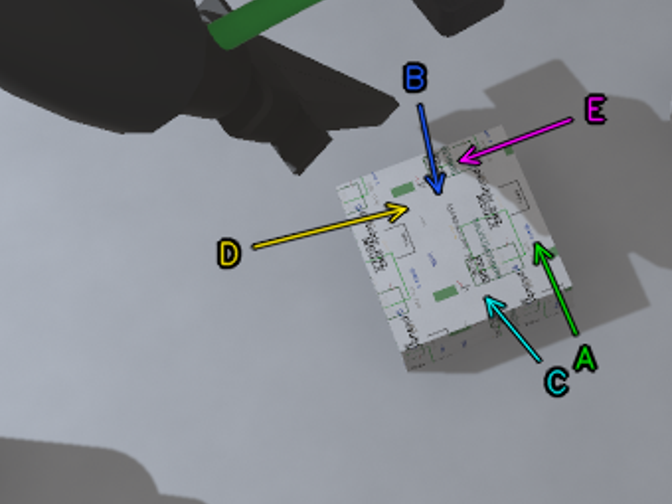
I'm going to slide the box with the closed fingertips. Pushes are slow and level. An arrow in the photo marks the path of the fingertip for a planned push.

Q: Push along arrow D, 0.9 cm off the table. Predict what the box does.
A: It slides, and turns clockwise by about 20° (seen from above).
